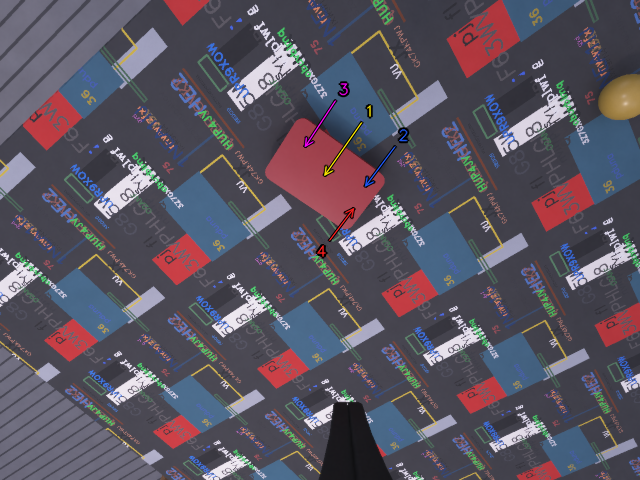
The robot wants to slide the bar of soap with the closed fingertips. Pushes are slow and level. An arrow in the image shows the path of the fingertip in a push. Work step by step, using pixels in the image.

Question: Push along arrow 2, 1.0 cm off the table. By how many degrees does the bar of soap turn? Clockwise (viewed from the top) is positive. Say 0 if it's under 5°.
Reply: Center of mass: (325, 174)
Path: (395, 146) to (365, 185)
Looking along the push, its line passes 3.4 cm left of the center of mass.
Pushing on the left turns it clockwise.
Answer: 20
